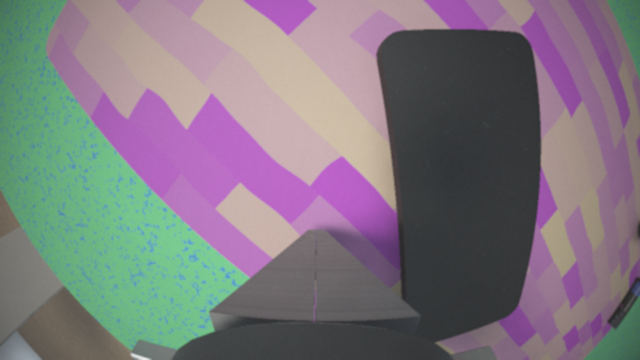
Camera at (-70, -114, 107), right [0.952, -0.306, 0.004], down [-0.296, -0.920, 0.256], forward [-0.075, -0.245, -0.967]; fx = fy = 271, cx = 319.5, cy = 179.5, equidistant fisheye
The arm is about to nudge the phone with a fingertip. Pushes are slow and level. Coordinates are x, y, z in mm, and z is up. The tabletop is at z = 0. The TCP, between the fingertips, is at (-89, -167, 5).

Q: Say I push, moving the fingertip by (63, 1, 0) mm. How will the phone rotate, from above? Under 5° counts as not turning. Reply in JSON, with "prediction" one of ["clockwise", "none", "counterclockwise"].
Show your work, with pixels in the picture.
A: The push goes from (316, 246) to (452, 200).
In the picture, it goes mostly right.
The center of mass is at (475, 209).
The push's line passes above the center of mass.
Pushing right, above the center of mass, turns it clockwise.
Answer: {"prediction": "clockwise"}
